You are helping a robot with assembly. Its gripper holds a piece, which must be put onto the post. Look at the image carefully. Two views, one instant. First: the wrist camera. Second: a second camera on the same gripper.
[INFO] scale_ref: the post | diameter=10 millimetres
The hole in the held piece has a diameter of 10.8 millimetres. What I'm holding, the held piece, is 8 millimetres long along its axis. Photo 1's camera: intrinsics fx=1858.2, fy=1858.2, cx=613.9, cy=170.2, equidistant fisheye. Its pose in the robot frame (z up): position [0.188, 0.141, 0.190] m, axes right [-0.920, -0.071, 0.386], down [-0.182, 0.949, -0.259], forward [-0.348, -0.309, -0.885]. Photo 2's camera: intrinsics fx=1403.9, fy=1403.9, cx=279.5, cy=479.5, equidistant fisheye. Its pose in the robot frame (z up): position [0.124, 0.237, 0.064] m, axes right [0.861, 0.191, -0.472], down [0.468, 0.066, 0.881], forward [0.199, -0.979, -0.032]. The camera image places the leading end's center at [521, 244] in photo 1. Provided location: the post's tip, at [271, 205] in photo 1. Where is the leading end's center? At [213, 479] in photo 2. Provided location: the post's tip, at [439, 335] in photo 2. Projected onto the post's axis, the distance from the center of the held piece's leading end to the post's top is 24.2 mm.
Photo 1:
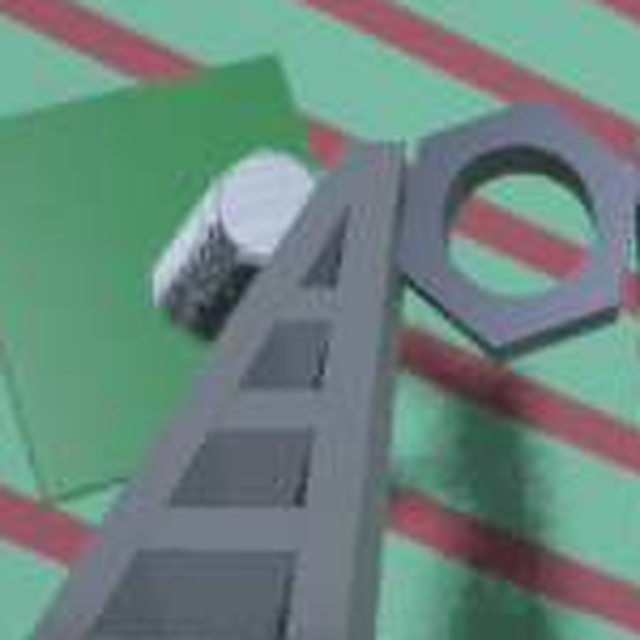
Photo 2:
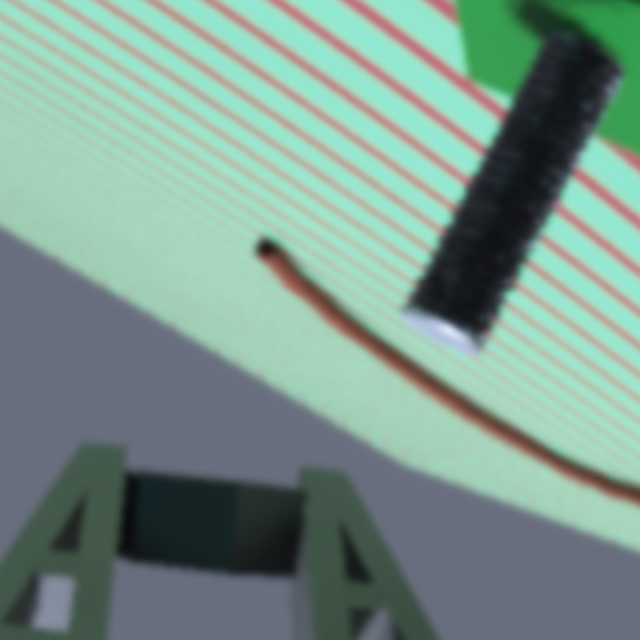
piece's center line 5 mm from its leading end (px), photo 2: [208, 531]
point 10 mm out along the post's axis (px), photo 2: [394, 419]
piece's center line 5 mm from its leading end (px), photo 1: [519, 230]
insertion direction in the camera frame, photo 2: [0.47, -0.88, 0.03]

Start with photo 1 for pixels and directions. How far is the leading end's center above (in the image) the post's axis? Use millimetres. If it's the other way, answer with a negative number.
-8

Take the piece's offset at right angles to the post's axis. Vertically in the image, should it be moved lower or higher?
Higher
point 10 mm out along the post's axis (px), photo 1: [298, 175]
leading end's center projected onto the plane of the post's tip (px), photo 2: [332, 258]

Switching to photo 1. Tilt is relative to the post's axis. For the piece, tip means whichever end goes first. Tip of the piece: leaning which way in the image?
Right

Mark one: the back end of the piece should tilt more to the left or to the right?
right
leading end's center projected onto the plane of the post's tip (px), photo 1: [426, 307]

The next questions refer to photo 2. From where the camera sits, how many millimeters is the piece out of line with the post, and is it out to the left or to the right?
13 mm, to the left

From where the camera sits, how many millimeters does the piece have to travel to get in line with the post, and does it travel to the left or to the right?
13 mm, to the right
